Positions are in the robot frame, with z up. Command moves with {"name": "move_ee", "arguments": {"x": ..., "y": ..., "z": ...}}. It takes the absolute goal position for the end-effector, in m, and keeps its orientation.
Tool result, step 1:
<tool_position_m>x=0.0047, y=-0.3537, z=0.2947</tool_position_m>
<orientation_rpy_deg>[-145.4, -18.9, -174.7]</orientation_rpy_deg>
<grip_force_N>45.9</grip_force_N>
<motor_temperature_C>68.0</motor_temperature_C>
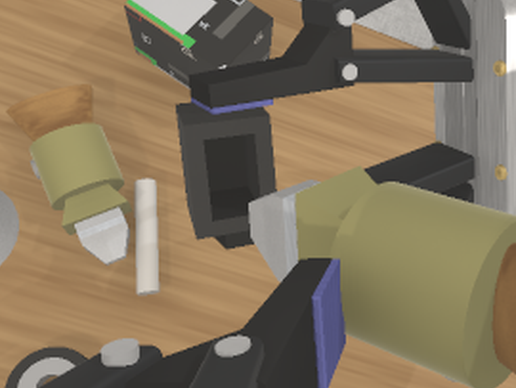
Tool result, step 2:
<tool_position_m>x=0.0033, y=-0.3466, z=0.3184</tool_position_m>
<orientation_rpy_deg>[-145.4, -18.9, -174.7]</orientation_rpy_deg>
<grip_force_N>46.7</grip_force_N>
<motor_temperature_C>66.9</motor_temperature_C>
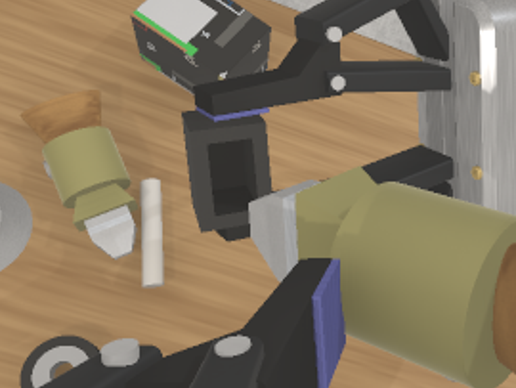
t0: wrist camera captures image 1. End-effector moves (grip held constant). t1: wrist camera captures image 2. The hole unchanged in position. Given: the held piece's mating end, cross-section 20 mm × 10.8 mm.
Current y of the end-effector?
-0.3466
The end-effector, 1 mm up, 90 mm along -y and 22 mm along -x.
{"name": "move_ee", "arguments": {"x": -0.0187, "y": -0.4366, "z": 0.3194}}
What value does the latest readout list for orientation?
[-145.4, -18.9, -174.7]
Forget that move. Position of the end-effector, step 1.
x=0.0047, y=-0.3537, z=0.2947
